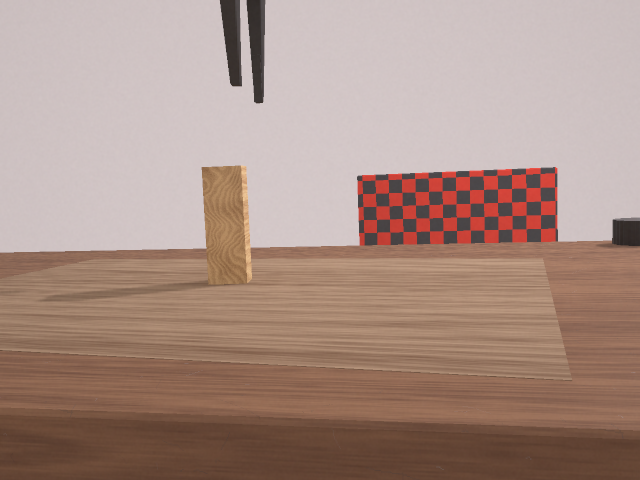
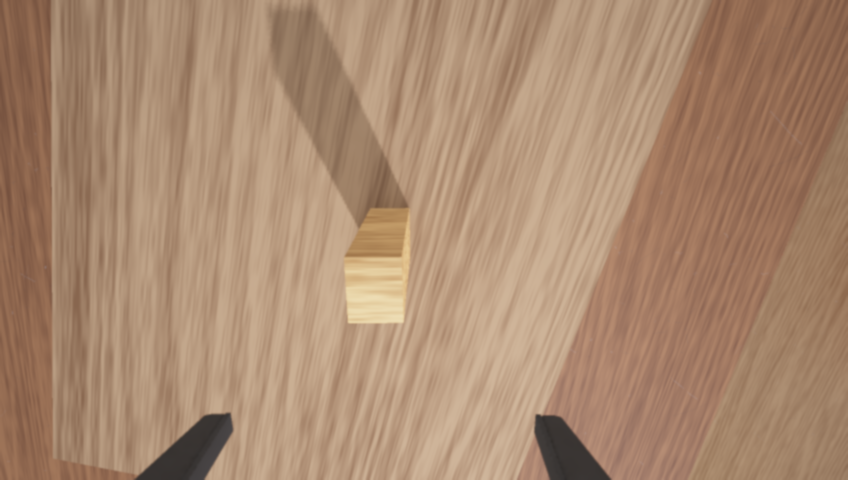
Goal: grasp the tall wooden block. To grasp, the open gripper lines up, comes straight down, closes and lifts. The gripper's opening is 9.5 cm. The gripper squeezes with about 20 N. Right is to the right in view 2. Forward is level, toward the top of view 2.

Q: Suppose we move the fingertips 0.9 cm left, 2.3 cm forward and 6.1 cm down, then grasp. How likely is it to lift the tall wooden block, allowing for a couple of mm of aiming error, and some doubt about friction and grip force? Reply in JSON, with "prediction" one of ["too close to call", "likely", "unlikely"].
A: {"prediction": "likely"}
